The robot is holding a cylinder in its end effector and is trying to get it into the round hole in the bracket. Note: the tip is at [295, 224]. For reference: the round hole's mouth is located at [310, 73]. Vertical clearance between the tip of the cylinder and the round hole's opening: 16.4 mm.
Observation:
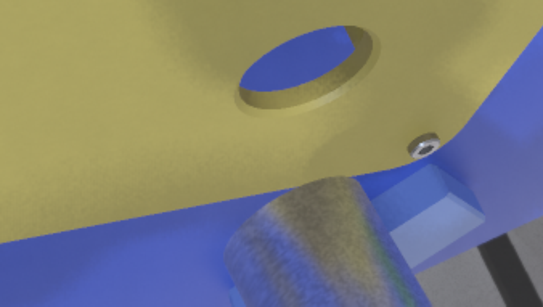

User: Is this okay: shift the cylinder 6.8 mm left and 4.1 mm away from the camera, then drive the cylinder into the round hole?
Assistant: Not yet. That move goes the wrong way. Swing the cylinder's tail end 5.4 degrees left and 2.1 degrees away from the camera, pivoting on its tip. Shift the cylinder 6.8 mm right and 4.1 mm away from the camera. Then push it straight in.
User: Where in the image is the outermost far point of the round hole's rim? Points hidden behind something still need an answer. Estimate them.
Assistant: [321, 102]
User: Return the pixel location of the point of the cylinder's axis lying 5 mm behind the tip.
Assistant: [319, 268]
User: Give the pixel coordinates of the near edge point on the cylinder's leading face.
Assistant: [279, 196]
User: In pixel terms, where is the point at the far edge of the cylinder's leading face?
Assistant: [308, 250]
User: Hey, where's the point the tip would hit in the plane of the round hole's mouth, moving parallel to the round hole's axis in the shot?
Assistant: [236, 82]
